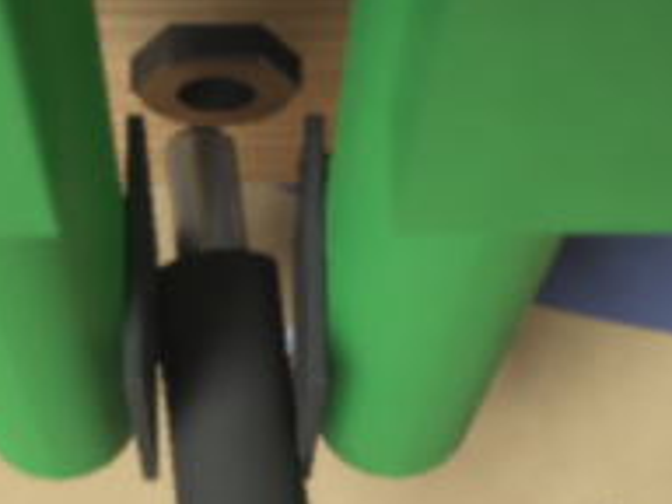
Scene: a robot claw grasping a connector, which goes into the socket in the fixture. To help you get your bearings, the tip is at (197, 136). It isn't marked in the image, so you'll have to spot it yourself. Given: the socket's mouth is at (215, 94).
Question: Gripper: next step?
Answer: Tilt the connector's tail end 6° left, pivoting on its tip. Move the connector 1.4 mm right and 1.0 mm away from the camera. Then push it straight in.
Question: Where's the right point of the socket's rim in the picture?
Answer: (256, 94)
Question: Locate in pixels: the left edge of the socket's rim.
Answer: (175, 94)
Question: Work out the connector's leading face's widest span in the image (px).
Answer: 50
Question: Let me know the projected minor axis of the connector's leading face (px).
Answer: 21
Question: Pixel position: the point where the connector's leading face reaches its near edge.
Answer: (197, 125)
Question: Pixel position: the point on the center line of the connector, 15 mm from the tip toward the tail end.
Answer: (220, 323)
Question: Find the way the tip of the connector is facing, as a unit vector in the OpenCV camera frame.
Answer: [-0.12, -0.97, 0.23]
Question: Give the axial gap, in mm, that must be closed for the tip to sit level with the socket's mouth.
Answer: 3.9 mm
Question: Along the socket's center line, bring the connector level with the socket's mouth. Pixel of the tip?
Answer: (197, 88)
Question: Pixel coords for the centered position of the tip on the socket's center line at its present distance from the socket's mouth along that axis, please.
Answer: (216, 141)
